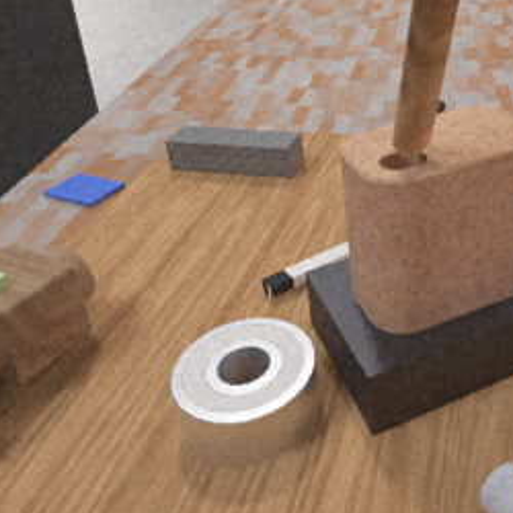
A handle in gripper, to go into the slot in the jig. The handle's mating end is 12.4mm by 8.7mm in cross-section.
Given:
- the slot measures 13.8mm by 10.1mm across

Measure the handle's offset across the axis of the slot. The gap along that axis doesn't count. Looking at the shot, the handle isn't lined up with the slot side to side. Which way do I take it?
Left
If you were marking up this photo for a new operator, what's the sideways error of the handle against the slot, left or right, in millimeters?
Right, 2.1 mm
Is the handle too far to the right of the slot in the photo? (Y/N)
Y
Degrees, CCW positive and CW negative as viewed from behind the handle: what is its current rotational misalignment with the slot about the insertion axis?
27°
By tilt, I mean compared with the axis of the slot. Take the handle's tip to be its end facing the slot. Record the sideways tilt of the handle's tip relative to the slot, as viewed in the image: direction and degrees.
Left, 8°
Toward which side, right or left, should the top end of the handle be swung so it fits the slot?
left
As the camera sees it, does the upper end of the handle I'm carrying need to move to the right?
No
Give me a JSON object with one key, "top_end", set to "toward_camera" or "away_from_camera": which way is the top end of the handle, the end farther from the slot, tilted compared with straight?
{"top_end": "toward_camera"}
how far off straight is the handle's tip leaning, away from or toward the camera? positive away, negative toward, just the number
+20°
